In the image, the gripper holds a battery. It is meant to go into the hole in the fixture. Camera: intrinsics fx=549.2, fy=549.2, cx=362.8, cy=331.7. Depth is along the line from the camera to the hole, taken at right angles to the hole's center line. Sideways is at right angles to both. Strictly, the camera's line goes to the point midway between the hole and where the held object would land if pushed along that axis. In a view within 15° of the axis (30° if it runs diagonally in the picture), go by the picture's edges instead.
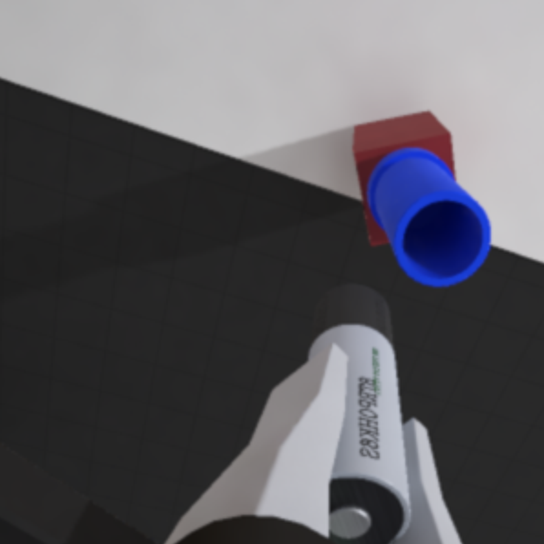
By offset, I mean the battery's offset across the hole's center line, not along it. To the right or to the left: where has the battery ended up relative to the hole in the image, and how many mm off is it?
To the left, 30.2 mm
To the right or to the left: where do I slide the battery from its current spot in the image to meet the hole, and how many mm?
To the right, 30.2 mm
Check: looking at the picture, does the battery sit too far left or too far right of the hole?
Too far left
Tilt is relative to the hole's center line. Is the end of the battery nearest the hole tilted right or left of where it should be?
right
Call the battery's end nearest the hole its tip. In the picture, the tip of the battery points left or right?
right
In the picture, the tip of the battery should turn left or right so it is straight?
left
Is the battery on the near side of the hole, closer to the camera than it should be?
No
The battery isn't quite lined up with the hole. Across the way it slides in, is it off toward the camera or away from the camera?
away
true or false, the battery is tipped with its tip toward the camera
true
